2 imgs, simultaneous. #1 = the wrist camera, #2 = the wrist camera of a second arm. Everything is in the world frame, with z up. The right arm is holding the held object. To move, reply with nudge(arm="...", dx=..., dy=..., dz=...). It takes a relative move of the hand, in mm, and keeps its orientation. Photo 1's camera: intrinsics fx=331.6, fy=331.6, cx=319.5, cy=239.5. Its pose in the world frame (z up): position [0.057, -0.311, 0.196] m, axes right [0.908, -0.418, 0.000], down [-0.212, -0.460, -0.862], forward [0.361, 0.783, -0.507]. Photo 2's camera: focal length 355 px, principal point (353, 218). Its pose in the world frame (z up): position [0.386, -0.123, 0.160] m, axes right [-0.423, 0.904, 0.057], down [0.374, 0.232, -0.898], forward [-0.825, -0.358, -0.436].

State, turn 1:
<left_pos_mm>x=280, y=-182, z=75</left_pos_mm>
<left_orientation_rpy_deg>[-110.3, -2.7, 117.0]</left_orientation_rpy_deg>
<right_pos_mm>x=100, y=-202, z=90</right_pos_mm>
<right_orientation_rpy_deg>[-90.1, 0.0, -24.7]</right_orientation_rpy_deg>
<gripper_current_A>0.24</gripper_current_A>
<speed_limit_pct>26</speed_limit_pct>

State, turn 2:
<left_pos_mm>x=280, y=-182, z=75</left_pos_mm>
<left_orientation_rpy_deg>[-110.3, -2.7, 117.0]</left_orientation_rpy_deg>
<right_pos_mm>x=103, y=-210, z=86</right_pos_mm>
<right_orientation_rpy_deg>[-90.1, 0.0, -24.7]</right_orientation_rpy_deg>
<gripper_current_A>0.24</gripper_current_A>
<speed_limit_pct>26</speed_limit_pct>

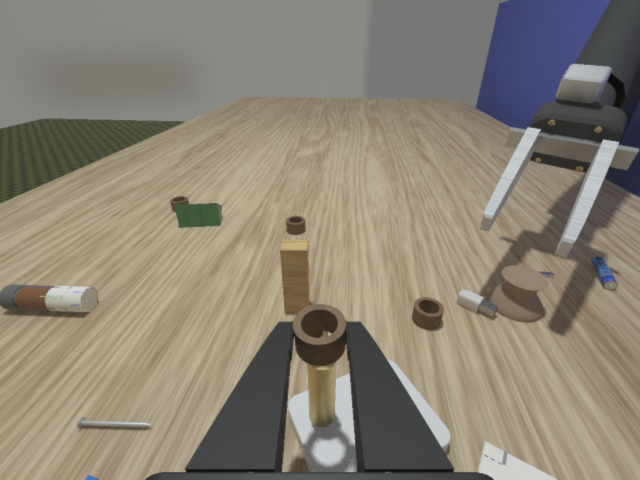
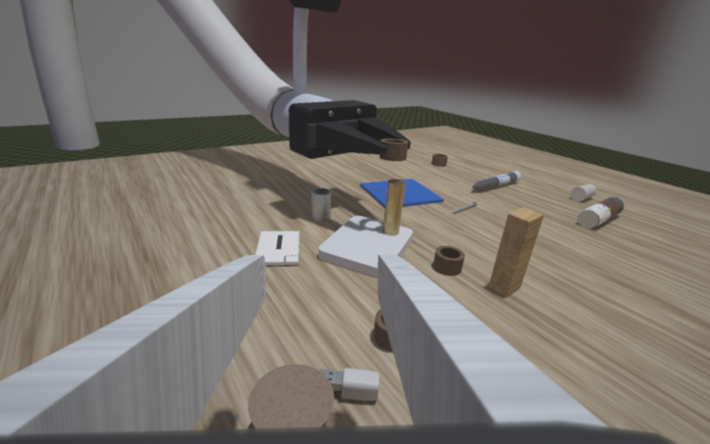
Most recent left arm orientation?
[-110.3, -2.7, 117.0]
